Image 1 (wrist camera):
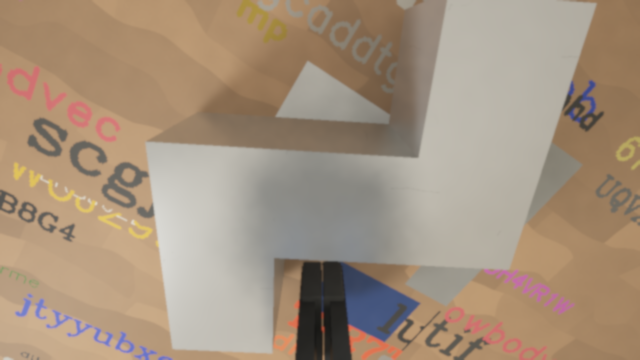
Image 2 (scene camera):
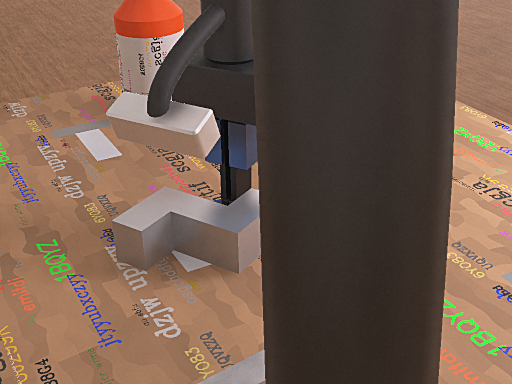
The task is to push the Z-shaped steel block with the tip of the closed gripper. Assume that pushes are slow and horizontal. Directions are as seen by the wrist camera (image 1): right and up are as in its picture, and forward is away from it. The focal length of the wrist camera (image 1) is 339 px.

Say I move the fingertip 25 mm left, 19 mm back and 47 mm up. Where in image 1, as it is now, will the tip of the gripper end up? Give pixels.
(239, 156)

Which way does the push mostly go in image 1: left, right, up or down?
up

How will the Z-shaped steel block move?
It slides, and turns clockwise by about 35° (seen from above).

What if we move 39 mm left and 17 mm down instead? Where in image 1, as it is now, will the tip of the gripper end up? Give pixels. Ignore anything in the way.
(212, 339)

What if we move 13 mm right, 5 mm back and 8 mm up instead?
(361, 274)
